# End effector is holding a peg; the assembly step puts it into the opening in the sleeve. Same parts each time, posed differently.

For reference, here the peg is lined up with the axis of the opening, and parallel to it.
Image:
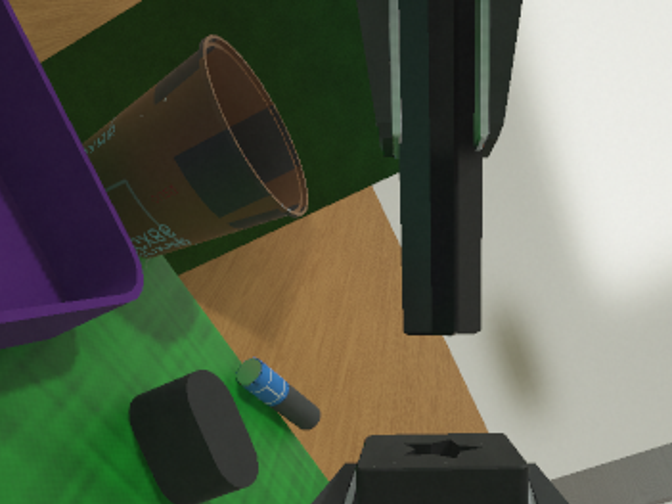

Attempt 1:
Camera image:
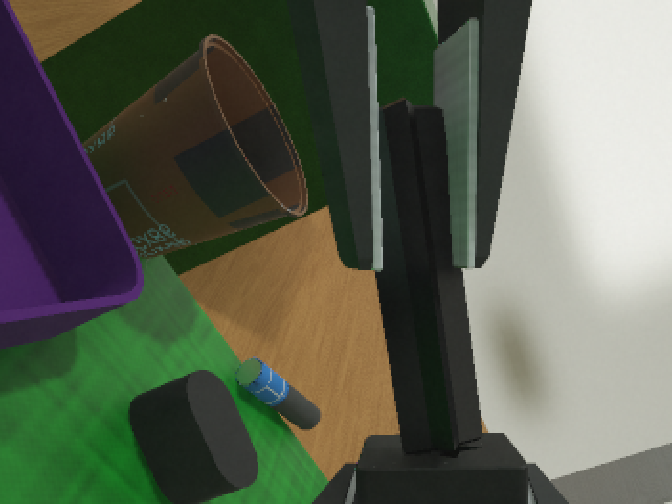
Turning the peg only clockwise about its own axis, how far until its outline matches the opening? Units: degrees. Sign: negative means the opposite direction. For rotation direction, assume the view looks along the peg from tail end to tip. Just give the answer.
-2.7

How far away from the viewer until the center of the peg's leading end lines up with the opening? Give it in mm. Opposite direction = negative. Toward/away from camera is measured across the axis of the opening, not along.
6.6

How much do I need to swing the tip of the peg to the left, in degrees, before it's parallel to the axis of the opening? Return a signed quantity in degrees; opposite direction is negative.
7.4

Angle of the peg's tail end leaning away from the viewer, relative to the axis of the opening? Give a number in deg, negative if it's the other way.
0.1

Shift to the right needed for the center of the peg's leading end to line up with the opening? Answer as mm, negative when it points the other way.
-0.2

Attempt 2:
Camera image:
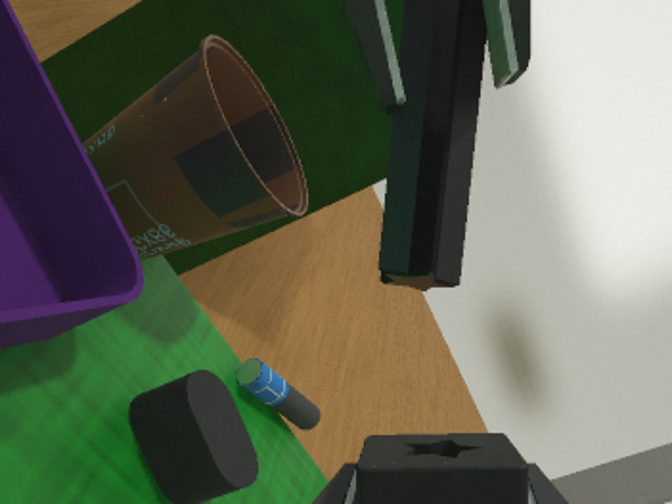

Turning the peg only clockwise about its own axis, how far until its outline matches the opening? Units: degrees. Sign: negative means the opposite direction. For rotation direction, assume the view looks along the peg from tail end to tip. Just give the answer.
0.0

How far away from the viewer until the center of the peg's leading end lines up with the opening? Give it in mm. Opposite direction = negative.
2.5

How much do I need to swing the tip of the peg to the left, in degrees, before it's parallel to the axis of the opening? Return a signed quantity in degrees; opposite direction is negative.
-6.8

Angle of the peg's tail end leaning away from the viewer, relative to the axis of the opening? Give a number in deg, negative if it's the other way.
10.7

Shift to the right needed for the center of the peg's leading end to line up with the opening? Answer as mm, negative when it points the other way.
4.0

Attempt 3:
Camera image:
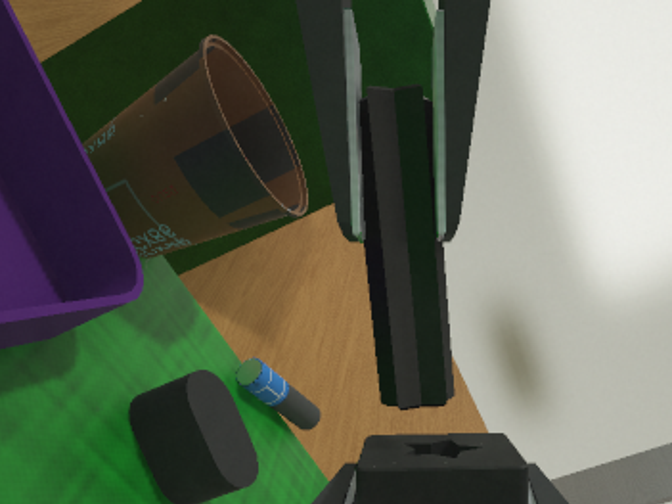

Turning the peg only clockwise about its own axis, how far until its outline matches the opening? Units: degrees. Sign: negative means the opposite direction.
23.1

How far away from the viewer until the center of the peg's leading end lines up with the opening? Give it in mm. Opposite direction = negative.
-5.6

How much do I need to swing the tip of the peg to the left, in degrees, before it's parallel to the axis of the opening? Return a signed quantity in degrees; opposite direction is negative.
4.1

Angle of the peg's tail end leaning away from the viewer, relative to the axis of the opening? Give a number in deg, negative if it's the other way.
-0.5

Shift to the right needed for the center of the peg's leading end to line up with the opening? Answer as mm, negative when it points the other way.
3.7

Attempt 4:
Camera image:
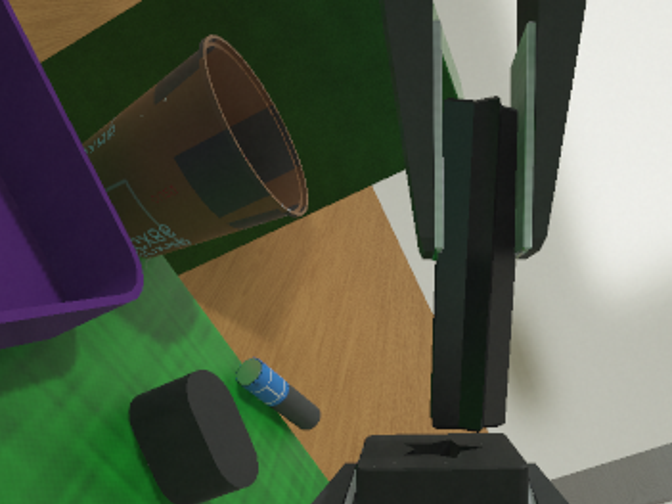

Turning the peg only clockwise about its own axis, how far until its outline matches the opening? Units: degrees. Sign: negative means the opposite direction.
0.0

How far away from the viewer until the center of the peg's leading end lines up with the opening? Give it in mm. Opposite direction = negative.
-0.5

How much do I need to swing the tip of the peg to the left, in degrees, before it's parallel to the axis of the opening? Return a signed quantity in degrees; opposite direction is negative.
-2.7

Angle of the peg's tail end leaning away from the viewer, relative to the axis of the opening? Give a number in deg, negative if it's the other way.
0.0

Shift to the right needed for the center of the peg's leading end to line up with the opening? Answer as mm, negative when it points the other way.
-4.6

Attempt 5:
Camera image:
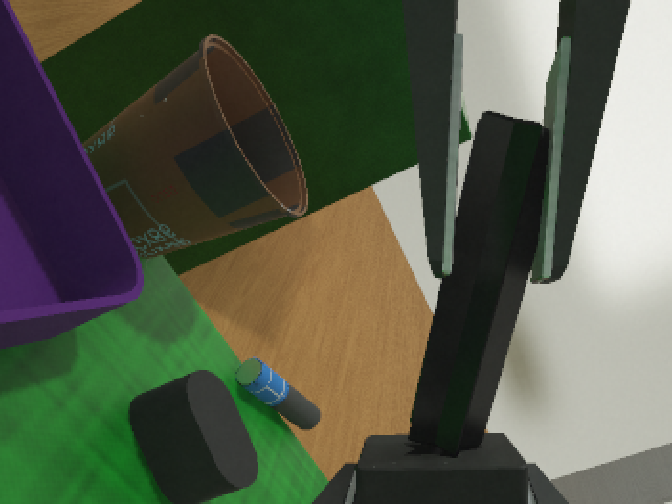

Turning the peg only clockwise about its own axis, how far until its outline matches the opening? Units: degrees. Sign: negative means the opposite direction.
-1.1

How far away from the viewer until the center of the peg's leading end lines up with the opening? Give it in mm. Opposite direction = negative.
0.0

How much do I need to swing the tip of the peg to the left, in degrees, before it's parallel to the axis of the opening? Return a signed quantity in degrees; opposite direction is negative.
-13.7

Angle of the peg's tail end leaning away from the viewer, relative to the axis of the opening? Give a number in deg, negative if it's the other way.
-9.6

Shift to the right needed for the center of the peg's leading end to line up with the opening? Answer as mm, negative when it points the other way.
-0.2

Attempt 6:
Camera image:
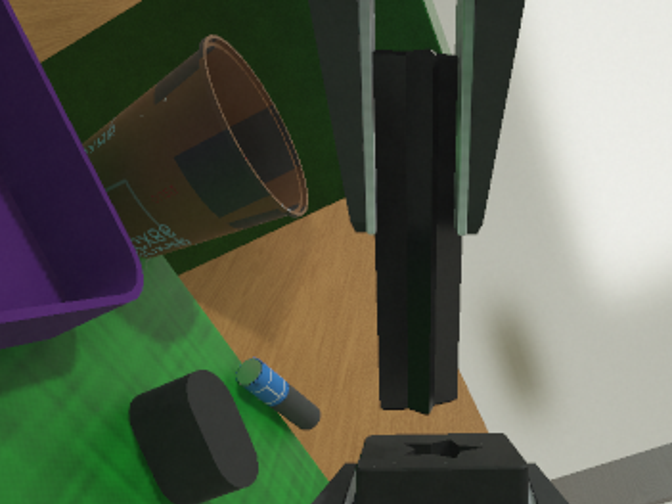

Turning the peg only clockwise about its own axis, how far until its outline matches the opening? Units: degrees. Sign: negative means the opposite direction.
0.0

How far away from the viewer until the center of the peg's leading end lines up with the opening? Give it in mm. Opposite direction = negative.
0.2

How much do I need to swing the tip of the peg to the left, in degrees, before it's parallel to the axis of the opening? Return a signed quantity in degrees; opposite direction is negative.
-1.2

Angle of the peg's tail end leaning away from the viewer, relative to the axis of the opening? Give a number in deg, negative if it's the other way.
-13.4

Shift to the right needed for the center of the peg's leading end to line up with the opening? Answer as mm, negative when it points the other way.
4.4

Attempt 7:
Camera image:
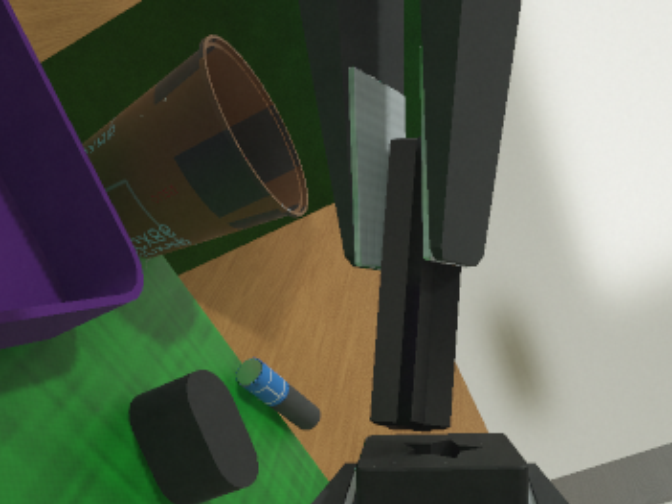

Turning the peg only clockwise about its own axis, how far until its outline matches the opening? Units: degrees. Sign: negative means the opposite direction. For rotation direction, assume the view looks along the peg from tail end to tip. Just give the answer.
-17.3

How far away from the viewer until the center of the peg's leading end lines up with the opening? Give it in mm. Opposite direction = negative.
0.3

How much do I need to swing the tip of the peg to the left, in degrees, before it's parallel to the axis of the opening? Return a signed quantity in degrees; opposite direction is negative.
-4.8

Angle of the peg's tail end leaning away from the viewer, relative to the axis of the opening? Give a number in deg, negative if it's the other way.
16.8

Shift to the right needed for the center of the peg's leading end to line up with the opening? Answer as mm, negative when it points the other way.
5.5
